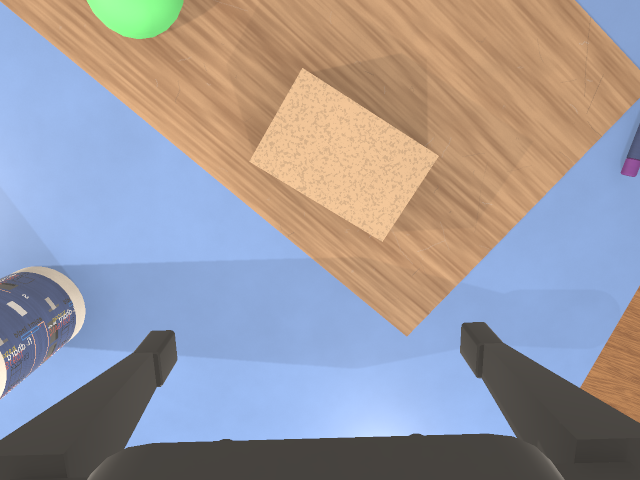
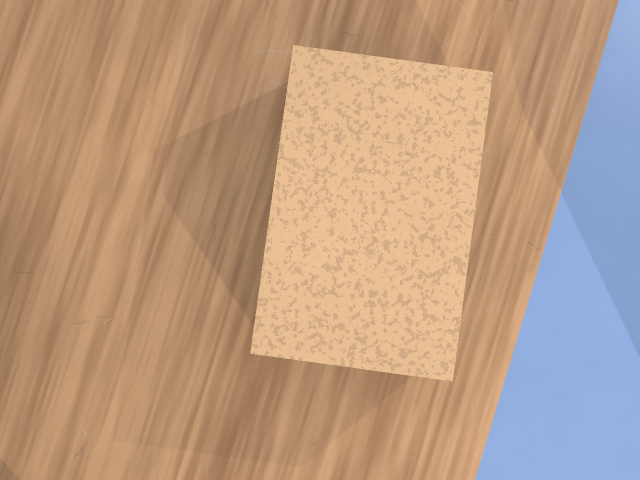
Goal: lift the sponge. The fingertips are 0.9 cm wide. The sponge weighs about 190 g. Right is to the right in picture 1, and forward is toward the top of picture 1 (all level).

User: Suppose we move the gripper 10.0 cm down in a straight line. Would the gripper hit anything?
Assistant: No.
